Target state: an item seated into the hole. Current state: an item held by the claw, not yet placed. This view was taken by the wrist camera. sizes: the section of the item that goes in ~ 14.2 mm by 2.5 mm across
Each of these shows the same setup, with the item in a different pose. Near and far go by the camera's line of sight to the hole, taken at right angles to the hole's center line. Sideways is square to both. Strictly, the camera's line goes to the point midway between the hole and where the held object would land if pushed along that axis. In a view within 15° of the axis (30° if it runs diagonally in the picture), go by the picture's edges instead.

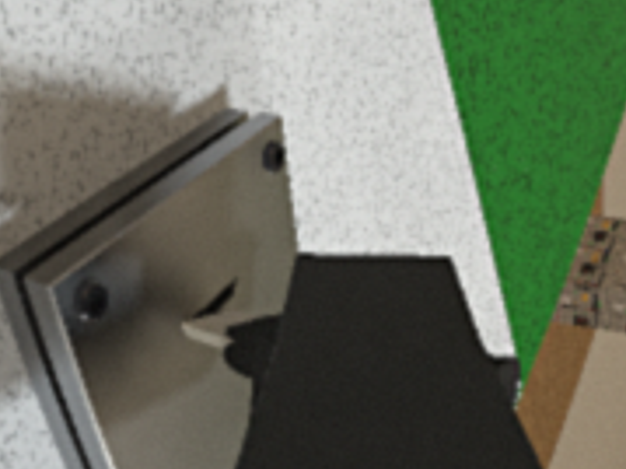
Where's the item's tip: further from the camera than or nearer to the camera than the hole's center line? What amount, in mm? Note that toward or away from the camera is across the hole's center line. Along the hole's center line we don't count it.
Nearer, 1 mm
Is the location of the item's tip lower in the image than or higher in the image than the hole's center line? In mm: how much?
Lower, 3 mm
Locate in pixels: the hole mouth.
(214, 305)
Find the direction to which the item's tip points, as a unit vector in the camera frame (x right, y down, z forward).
[-0.89, -0.10, 0.44]
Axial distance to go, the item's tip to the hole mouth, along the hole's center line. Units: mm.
0 mm

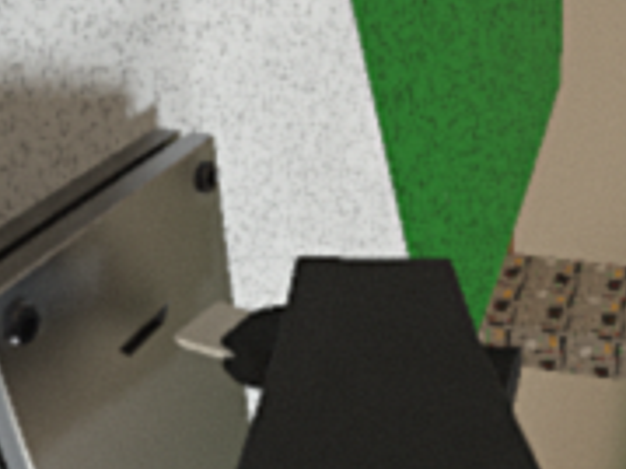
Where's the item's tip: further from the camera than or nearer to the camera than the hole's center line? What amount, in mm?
Further, 4 mm
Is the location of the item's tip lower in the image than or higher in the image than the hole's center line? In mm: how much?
Higher, 3 mm
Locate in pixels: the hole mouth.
(146, 331)
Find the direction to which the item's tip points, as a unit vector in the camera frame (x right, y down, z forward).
[-0.94, -0.12, 0.31]
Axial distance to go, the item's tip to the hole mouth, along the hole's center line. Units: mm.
6 mm

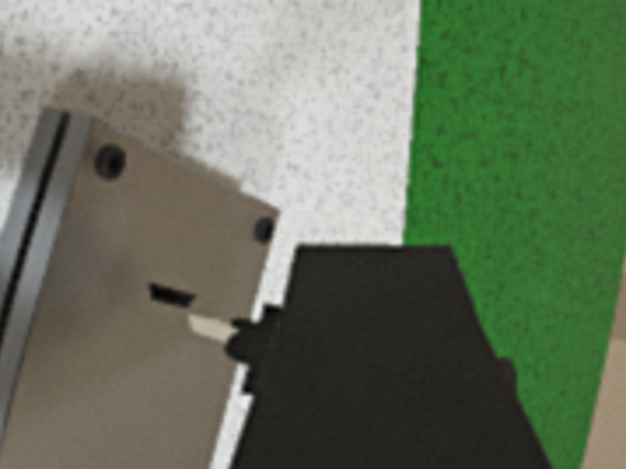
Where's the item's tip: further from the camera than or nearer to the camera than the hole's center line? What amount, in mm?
Nearer, 2 mm
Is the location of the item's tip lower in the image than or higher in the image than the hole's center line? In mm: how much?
Lower, 3 mm
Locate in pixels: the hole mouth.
(171, 296)
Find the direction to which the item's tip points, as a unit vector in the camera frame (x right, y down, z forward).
[-0.86, -0.07, 0.51]
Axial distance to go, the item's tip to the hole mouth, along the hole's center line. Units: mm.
11 mm

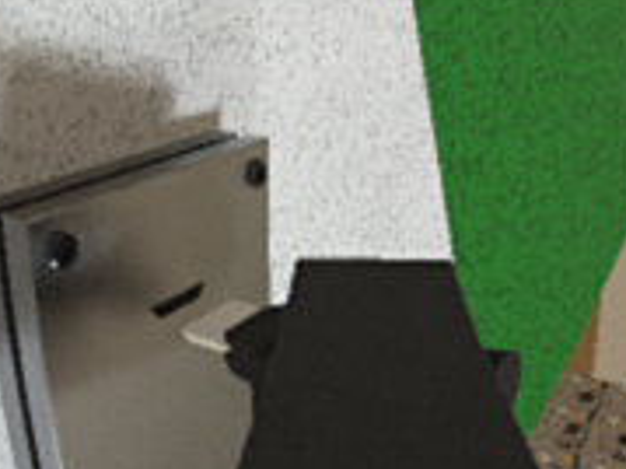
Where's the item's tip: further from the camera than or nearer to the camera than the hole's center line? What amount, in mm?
Nearer, 1 mm
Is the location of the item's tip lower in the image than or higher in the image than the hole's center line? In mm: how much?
Lower, 2 mm
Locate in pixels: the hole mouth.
(179, 301)
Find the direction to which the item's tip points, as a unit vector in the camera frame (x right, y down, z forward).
[-0.89, -0.10, 0.45]
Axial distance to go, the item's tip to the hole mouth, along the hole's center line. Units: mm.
7 mm

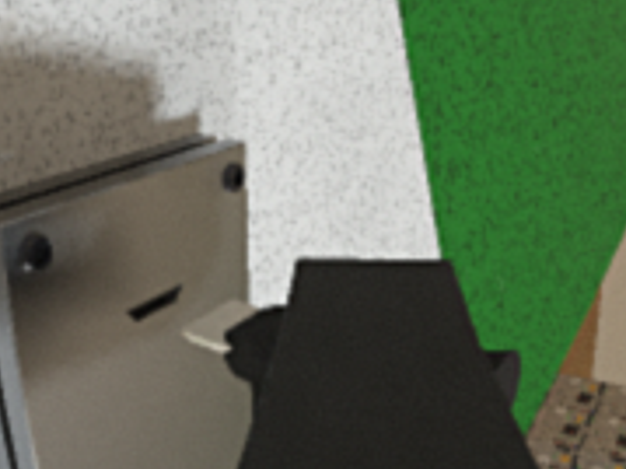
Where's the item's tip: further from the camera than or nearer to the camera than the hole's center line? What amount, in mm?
0 mm
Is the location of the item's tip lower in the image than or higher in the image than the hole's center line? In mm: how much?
0 mm
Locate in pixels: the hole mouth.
(156, 304)
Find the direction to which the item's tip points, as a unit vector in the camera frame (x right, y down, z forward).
[-0.89, -0.10, 0.44]
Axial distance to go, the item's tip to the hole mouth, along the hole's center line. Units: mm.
11 mm

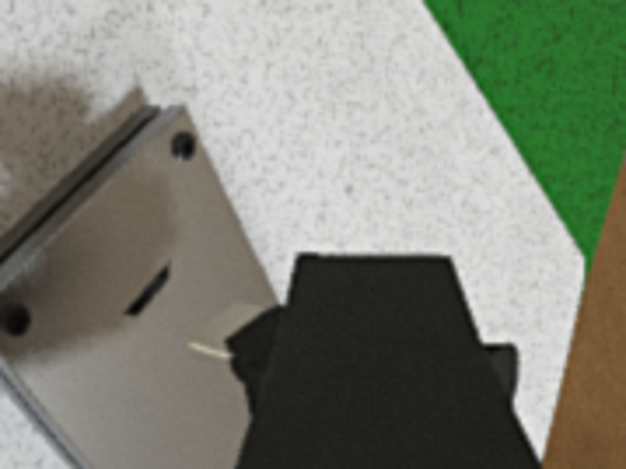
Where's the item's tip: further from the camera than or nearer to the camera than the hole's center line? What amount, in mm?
Nearer, 4 mm
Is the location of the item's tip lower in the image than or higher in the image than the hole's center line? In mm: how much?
Lower, 3 mm
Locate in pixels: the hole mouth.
(150, 292)
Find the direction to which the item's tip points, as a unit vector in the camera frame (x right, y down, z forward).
[-0.86, -0.04, 0.51]
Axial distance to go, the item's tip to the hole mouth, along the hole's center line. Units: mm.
20 mm
